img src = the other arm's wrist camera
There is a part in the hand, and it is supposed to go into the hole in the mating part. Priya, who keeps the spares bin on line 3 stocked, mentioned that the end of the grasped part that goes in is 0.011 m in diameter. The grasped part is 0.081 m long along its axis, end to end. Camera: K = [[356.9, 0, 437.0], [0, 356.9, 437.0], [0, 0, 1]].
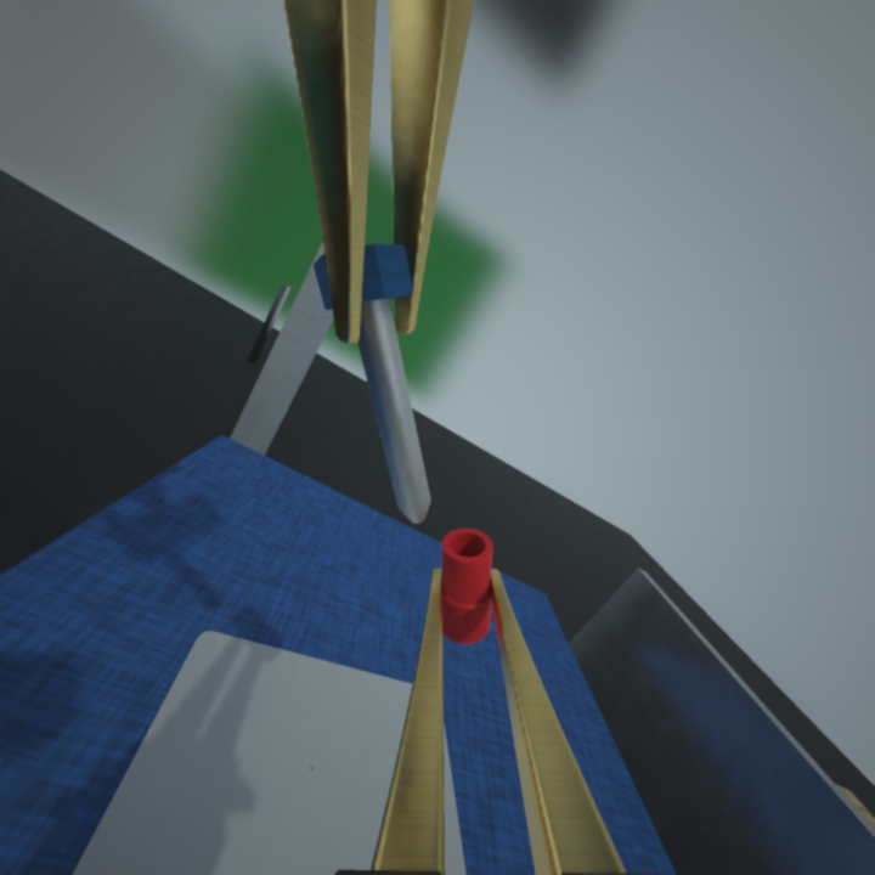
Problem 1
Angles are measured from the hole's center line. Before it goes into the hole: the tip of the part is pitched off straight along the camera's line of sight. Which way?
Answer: Toward the lens

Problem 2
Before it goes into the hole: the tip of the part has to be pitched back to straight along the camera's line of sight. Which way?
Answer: Away from the lens

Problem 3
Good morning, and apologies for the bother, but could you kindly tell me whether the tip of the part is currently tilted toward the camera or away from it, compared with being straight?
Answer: Toward

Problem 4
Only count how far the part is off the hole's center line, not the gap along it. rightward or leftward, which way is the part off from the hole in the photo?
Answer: leftward

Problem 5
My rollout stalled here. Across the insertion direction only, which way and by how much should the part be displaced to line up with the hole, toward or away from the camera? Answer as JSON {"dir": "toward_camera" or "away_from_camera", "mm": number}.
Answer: {"dir": "away_from_camera", "mm": 1.6}

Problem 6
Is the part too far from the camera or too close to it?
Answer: Too close to the camera, by 1.6 mm.

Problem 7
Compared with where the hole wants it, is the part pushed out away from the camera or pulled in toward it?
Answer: Pulled in

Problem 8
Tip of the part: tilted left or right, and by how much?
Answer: Right by 10°

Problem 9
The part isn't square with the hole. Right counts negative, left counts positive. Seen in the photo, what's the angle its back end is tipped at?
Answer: 10°
